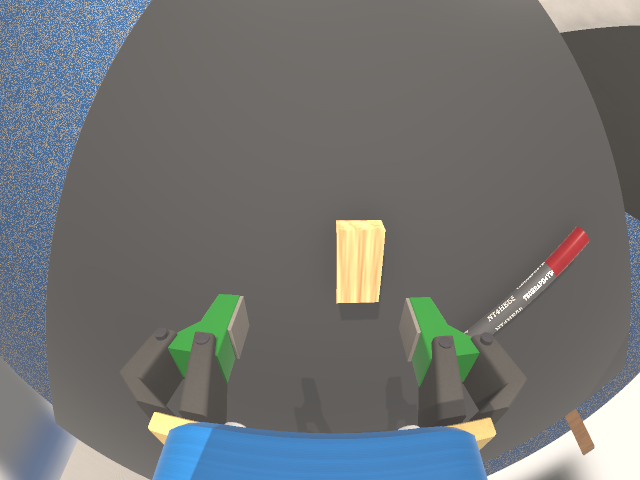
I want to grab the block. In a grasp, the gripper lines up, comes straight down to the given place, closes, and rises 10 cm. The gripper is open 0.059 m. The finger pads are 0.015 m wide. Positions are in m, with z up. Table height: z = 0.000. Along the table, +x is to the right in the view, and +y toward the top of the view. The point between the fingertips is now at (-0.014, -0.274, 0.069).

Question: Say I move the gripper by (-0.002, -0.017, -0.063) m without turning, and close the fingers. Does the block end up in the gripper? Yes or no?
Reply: No
